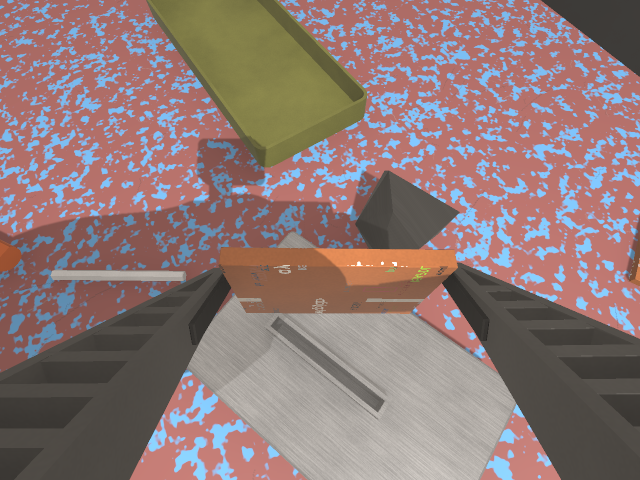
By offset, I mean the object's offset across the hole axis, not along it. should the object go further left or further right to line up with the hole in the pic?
further left
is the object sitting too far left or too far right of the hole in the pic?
too far right
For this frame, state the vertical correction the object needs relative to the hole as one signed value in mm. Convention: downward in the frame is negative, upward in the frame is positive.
-16 mm
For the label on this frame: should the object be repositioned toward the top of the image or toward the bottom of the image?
Bottom
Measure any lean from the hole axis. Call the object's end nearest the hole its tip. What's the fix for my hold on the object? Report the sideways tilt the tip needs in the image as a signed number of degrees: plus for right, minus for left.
3°
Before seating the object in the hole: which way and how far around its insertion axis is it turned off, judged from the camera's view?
counterclockwise 38°
